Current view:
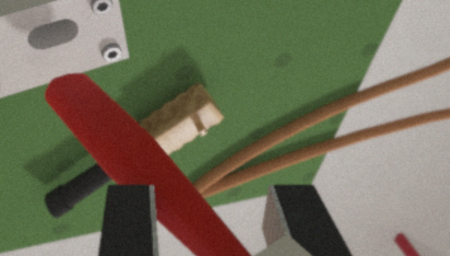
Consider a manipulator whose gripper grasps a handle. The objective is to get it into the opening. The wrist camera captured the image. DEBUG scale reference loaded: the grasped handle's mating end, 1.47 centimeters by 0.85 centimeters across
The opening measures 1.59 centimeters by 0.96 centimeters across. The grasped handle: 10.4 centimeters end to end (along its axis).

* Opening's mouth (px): [53, 34]
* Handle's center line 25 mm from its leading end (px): [102, 125]
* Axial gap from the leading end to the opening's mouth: 10 mm
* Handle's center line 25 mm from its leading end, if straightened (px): [79, 150]
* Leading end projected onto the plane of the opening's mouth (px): [56, 61]
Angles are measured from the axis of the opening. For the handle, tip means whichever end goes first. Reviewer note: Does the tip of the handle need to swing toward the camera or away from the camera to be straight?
The tip needs to swing 12° toward the camera.
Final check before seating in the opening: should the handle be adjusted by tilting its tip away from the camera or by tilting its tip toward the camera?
It should be adjusted by tilting its tip 12° toward the camera.
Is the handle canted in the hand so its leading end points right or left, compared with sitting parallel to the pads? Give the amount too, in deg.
31° left
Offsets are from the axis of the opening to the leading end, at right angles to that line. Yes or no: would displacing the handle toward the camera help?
Yes
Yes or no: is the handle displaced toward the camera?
No
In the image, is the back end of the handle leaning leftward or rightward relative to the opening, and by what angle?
Rightward, 17°
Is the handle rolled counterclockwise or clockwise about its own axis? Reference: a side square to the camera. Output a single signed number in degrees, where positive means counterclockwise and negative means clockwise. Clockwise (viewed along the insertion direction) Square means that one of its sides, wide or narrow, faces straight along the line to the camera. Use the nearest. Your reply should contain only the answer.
-33
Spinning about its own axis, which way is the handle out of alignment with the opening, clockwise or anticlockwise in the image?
It's out clockwise.
